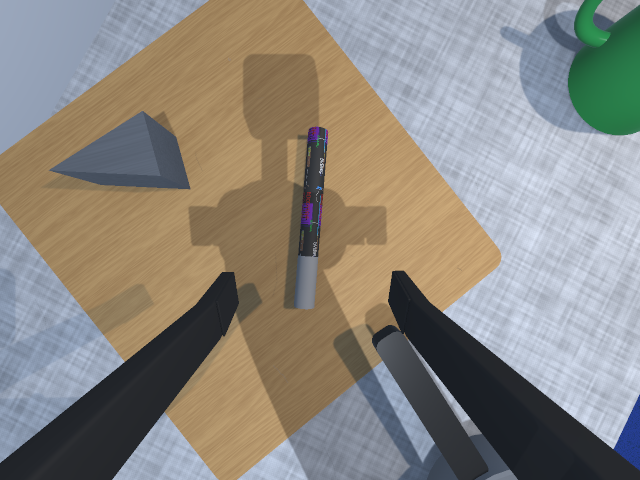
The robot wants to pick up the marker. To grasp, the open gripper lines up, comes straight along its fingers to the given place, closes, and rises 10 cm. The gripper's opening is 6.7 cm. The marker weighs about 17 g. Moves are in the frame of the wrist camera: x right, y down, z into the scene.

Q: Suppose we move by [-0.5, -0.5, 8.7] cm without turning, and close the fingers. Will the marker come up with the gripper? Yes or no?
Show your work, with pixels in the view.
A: Open fingertips: [267, 259] and [352, 259]
Their height above the table: 0.9 cm
Way in: clear.
The fingers overlap it by 1.1 cm from their tips.
Width at the pads: 1.5 cm
Once gripped, the pads press on it about 5° from head-on.
Weight: about 17 g
Center of mass: [311, 218]
The pads can hold that.
Answer: Yes

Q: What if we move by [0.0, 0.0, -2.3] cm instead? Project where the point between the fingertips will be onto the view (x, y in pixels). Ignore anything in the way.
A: [312, 300]

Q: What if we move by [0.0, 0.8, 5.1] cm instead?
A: [315, 283]

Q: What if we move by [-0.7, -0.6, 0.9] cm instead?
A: [298, 271]

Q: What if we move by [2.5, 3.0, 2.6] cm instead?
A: [360, 333]

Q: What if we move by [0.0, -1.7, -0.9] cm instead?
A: [313, 249]

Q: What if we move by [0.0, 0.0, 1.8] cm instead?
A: [314, 280]

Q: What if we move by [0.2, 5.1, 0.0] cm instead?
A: [318, 404]

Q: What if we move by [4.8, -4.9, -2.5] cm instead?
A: [454, 157]
